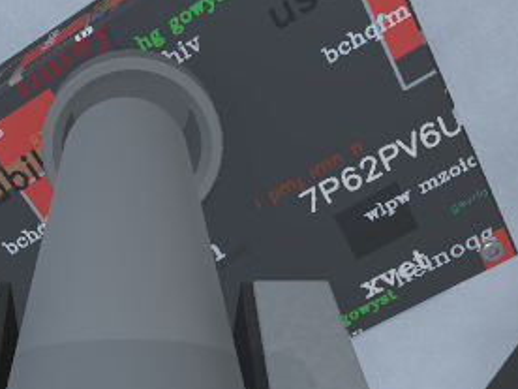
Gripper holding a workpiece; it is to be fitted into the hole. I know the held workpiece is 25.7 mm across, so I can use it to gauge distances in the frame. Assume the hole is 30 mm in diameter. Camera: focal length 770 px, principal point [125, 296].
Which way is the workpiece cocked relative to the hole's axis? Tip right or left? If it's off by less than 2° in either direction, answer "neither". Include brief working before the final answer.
Tip at [125, 159]
50 mm back along its center line: [125, 265]
If it were straight, that would be at [125, 266]
The difference has a component of 0.0 px right
At about 6.75 px/mm, that's 0.0 / 6.75 = 0.0 mm
Its rear end leans asin(0.0 / 50) = 0° that way
=> neither
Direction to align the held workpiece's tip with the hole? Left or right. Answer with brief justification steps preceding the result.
Tip at [125, 159], hole at [131, 151]
Gap along the axis ≈ 6.2 mm
Pushed straight in, it lands at [125, 150]
Its miss has a component of 6.2 px left
Scale that way ≈ 4.7 px/mm
Offset = 6.2 / 4.7 = 1.3 mm
=> Right
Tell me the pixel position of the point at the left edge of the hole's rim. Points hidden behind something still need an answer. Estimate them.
[61, 152]
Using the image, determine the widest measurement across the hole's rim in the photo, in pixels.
141
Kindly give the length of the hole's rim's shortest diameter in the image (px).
136
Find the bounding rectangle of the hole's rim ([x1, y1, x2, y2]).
[61, 80, 201, 216]
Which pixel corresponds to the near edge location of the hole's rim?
[131, 79]
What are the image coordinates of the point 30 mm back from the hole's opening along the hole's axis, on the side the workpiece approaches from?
[133, 202]
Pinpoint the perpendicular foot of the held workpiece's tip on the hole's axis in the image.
[132, 160]
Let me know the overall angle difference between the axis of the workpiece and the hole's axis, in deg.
0
